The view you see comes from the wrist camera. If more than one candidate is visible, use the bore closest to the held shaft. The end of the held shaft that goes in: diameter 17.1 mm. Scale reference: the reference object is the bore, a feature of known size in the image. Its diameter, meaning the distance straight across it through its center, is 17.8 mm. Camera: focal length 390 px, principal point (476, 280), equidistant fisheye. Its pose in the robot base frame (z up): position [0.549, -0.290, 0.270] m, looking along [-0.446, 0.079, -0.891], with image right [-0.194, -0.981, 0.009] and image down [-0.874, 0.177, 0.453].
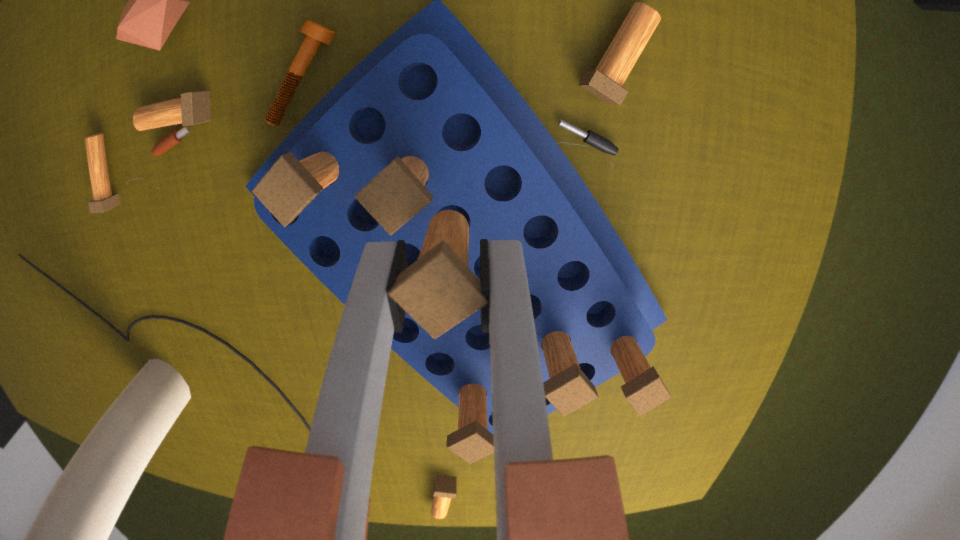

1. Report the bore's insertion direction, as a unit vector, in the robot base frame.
[0.00, 0.00, -1.00]
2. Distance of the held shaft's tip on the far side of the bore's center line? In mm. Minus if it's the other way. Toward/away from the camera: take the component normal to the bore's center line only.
-6
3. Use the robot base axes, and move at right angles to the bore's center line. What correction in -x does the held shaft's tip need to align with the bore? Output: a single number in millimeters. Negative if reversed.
6
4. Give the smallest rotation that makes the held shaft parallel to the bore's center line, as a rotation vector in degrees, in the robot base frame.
[0, 0, 0]
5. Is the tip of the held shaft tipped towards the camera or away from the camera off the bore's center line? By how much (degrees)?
0.0°
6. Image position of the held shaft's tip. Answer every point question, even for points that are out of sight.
(448, 228)
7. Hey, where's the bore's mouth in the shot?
(452, 222)
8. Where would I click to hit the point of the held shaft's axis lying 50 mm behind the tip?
(440, 282)
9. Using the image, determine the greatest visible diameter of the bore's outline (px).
36 px
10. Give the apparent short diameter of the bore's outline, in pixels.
34 px
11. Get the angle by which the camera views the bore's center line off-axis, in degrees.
18.7°
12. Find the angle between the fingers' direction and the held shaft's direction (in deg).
14.5°
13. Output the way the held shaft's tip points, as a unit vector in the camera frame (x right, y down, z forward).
[-0.01, -0.45, 0.89]
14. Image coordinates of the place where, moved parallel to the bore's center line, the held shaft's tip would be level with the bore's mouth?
(451, 210)
